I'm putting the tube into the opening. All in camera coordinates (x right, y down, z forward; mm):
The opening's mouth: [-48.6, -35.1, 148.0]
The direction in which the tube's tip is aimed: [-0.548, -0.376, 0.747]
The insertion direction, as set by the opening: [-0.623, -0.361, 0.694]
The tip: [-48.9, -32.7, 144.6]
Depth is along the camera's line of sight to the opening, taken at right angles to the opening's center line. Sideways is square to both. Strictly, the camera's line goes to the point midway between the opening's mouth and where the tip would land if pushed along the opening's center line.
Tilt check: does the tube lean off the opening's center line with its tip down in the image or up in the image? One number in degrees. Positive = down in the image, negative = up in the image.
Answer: -2.6

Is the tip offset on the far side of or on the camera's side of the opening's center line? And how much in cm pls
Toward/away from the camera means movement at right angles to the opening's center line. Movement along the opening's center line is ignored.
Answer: 0.20 cm to the camera's side

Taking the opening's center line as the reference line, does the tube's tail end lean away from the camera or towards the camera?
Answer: towards

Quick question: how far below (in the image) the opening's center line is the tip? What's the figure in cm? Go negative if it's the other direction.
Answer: 0.21
